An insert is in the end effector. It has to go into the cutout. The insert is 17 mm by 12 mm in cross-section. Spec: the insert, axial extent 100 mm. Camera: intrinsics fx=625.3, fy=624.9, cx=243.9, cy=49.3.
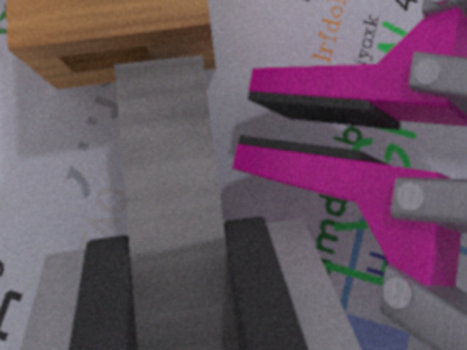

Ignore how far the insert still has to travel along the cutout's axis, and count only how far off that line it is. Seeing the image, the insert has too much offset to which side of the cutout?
The right
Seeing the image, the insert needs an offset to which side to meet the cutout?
The left
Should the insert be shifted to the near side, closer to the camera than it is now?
No
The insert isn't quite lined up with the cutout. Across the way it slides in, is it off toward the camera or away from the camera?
toward
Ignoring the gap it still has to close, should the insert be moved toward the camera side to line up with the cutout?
No
